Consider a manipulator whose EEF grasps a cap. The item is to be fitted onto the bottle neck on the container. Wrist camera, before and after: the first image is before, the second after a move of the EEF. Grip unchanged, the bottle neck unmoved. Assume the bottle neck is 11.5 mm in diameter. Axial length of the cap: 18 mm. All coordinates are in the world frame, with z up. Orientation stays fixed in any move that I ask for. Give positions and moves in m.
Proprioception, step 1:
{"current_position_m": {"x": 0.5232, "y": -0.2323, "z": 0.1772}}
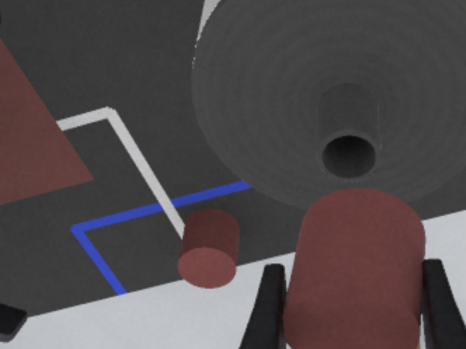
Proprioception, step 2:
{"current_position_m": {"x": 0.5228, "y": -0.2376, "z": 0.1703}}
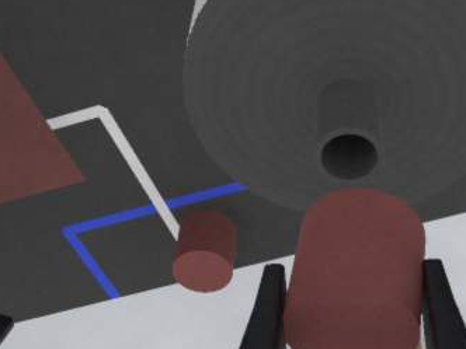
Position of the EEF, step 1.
{"x": 0.5232, "y": -0.2323, "z": 0.1772}
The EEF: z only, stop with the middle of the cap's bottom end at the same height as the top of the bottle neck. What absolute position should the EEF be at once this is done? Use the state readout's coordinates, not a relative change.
{"x": 0.5228, "y": -0.2376, "z": 0.1461}
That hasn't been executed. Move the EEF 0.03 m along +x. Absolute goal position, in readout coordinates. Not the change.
{"x": 0.5528, "y": -0.2376, "z": 0.1703}
